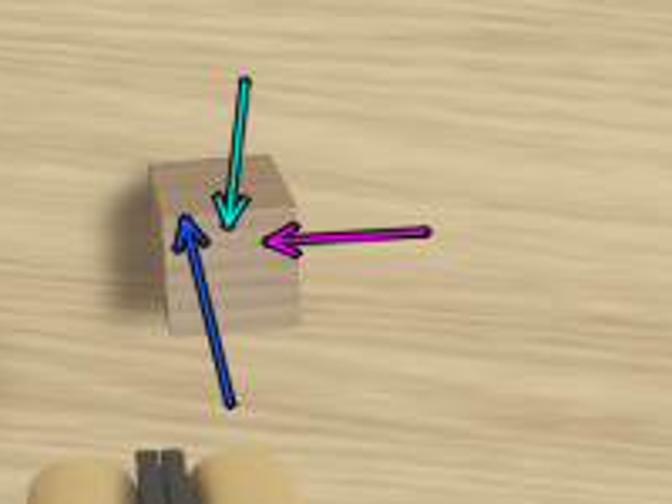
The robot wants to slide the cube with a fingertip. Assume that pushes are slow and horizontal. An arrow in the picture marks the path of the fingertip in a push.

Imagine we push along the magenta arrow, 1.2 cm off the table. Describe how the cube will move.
It slides along with almost no turn.
